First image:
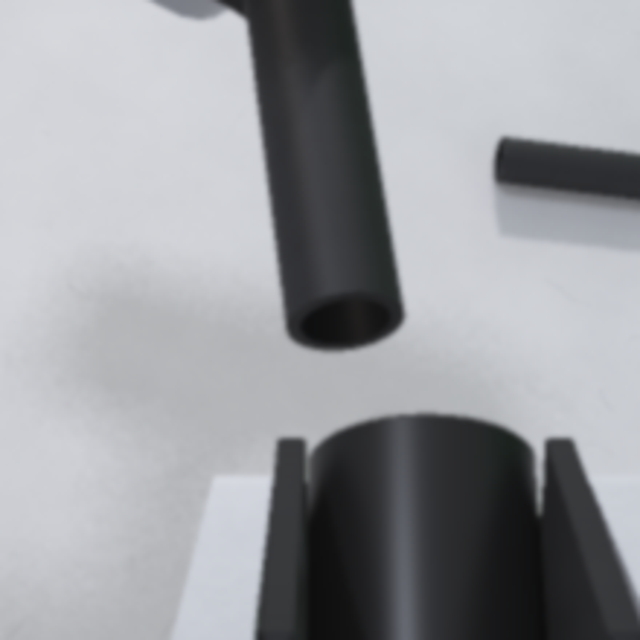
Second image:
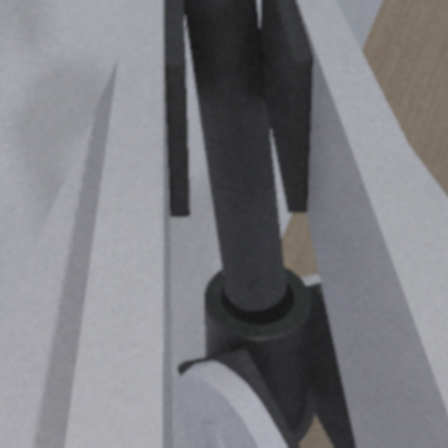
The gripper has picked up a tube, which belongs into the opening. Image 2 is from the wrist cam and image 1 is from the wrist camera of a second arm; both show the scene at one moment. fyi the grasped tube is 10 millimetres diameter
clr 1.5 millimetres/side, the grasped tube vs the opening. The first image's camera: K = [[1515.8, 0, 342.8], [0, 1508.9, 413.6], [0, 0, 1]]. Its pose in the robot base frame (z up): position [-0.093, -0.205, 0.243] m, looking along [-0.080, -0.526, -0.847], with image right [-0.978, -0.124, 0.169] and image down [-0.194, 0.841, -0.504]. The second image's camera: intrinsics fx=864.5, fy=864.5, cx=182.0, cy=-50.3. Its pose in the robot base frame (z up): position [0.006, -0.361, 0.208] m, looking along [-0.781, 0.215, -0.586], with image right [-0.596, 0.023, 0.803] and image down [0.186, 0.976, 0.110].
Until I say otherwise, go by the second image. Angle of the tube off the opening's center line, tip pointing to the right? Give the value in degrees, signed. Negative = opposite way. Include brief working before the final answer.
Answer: Tip at (255, 285)
50 mm back along its center line: (223, 26)
If it were straight, that would be at (257, 10)
The difference has a component of 33.9 px to the left
At about 7.22 px/mm, that's 33.9 / 7.22 = 4.7 mm
Its tail end leans asin(4.7 / 50) = 5° that way, so its tip points to the right
So: +5

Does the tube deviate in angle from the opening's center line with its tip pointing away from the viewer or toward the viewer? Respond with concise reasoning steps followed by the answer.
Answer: If it were straight, the tube would be seen about 46° from end-on
It's seen about 42° from end-on
Its tail end leans 46 - 42 = 4° toward the viewer, so its tip points away from the viewer
So: away

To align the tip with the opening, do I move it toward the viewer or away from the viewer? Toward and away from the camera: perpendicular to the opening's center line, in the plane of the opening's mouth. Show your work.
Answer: The second image: tip at (255, 285), opening at (257, 296)
The first image: tip at (345, 322), opening at (421, 458)
Let g be the gap along the axis, d the offset away from the second image's camera, and s the offset to the right in the second image
s ≈ -0.3 mm
In the second image it looks 1.6 mm out along the axis: 0.71 g + 0.7 d = 1.6
In the first image it looks 11.4 mm out along the axis: 0.92 g - 0.27 d + 0.28 s = 11.4
Solving: g = 10.1 mm, d = -8.0 mm
So: away

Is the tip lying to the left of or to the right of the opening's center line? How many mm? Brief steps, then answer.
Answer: Tip at (255, 285), opening at (257, 296)
Gap along the axis ≈ 10.1 mm
Pushed straight in, it lands at (254, 332)
Its miss has a component of 2.0 px to the left
Scale that way ≈ 5.85 px/mm
Offset = 2.0 / 5.85 = 0.3 mm
So: left, 0.3 mm
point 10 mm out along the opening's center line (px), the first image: (419, 351)
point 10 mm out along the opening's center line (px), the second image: (257, 251)
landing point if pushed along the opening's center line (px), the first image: (345, 434)
